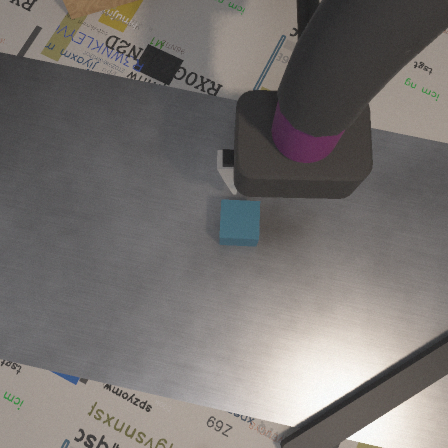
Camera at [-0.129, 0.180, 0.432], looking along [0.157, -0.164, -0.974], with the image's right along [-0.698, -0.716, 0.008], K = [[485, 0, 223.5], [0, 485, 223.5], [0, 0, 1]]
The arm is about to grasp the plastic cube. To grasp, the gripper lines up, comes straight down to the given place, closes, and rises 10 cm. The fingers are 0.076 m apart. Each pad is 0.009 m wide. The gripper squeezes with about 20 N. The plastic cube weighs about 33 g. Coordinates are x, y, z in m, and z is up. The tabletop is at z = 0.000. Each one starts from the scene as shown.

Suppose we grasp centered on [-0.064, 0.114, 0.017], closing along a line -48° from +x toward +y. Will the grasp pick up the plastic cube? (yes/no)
yes

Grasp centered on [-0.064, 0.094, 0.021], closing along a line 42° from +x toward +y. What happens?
It's held firmly, and lifts cleanly.

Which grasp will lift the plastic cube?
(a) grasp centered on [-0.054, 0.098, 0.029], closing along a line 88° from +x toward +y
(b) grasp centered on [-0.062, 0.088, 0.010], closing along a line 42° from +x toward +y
(b)

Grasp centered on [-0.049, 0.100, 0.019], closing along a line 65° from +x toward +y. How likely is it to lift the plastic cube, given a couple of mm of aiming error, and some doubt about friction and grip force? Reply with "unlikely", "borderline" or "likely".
unlikely
